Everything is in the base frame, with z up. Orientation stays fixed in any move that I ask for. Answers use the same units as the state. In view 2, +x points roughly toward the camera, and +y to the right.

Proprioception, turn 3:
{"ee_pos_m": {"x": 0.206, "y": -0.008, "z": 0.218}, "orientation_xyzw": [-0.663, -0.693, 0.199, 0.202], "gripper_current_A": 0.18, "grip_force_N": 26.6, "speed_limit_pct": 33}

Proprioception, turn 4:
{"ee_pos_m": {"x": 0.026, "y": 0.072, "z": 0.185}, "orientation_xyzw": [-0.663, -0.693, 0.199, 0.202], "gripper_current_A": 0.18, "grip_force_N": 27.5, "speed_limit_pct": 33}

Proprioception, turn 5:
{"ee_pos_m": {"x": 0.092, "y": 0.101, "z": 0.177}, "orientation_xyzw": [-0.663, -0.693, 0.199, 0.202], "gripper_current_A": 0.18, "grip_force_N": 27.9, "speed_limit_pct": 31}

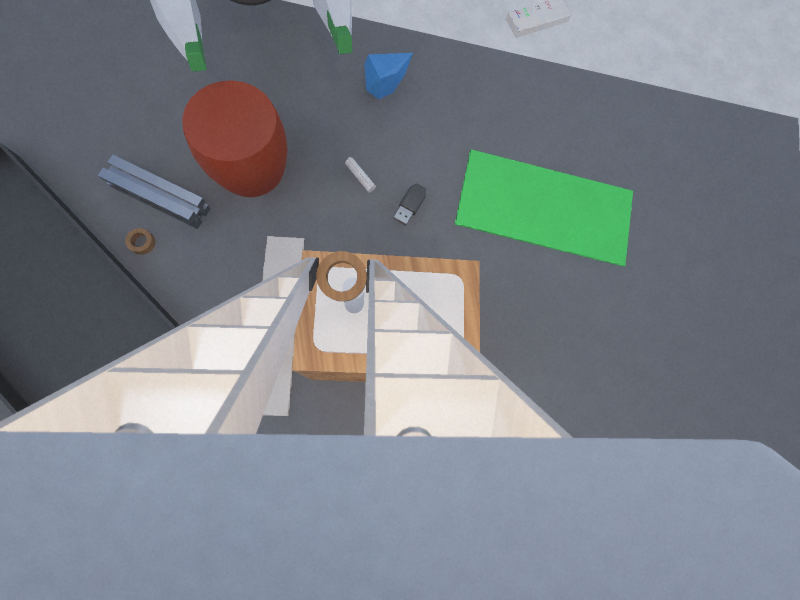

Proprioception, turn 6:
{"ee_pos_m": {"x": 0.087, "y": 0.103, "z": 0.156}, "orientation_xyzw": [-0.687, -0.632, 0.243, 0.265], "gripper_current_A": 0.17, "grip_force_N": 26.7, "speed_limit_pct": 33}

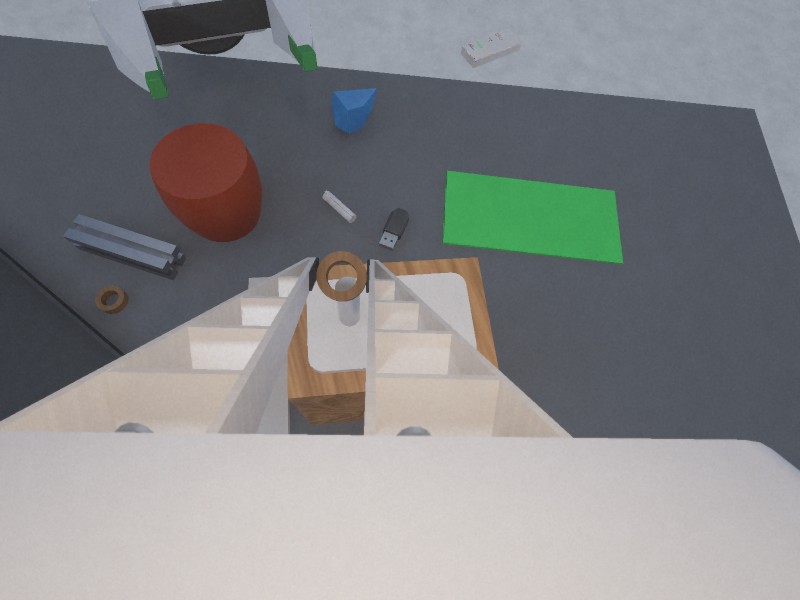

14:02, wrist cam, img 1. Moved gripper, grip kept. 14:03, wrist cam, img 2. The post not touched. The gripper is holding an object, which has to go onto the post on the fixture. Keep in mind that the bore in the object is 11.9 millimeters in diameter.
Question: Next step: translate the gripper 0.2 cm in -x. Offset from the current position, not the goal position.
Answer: {"x": -0.002, "y": 0.000, "z": 0.000}
